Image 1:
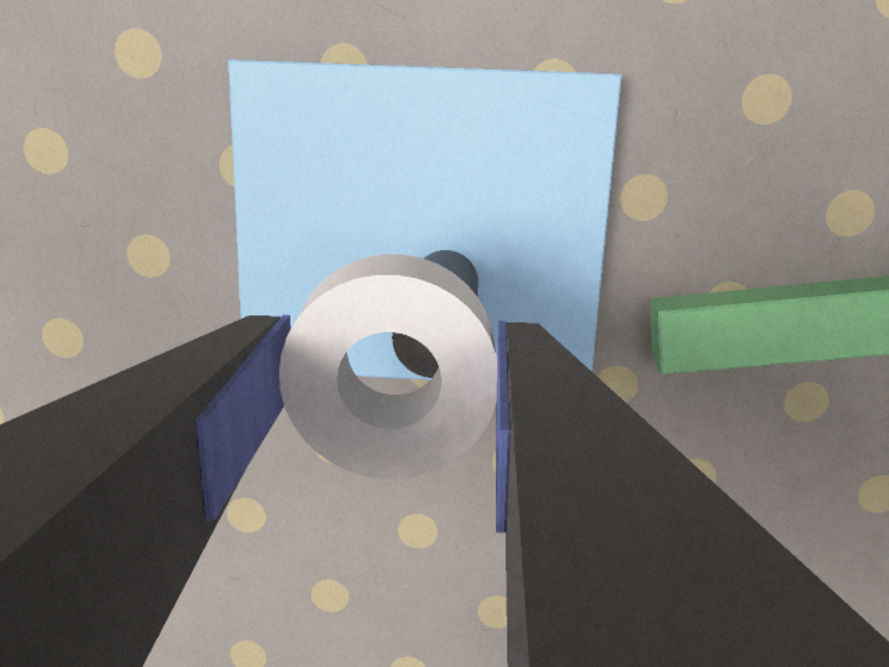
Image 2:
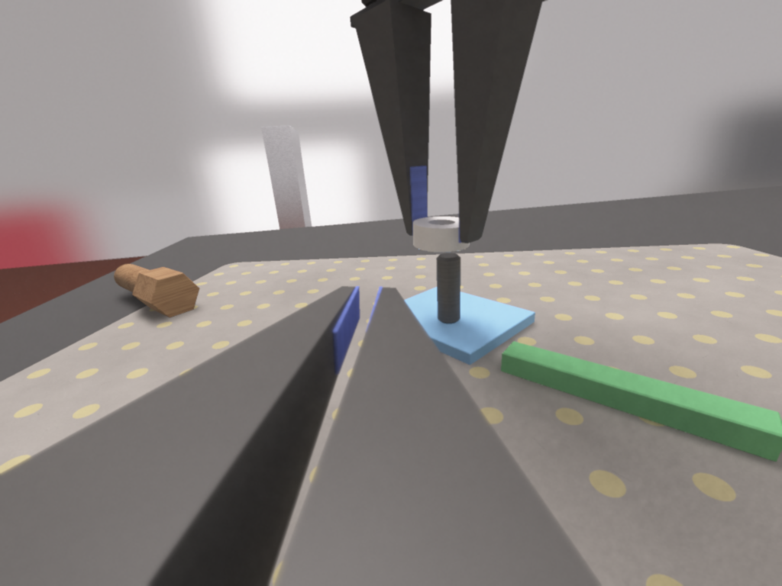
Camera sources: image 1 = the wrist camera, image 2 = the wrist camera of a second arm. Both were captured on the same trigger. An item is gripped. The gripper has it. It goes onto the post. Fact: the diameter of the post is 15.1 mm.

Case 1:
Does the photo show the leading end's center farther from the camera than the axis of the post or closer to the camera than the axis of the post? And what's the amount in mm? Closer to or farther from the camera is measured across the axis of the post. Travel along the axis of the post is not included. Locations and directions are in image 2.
4.2 mm farther

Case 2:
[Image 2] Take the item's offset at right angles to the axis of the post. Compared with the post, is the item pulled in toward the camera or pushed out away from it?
Pushed out

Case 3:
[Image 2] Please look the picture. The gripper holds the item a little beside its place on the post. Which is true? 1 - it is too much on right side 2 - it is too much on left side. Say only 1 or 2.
2
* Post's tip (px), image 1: [432, 342]
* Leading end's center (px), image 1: [394, 351]
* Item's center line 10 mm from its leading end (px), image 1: [390, 372]
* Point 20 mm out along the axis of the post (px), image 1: [422, 384]
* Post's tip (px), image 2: [448, 255]
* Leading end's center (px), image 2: [440, 244]
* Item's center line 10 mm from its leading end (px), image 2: [441, 228]
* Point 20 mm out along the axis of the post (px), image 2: [448, 222]
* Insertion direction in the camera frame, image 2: [0.06, 0.93, 0.35]
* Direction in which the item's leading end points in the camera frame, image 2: [0.03, 0.92, 0.39]
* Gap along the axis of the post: 6.0 mm
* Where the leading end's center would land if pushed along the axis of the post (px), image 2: [441, 253]
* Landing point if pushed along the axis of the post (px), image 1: [398, 339]
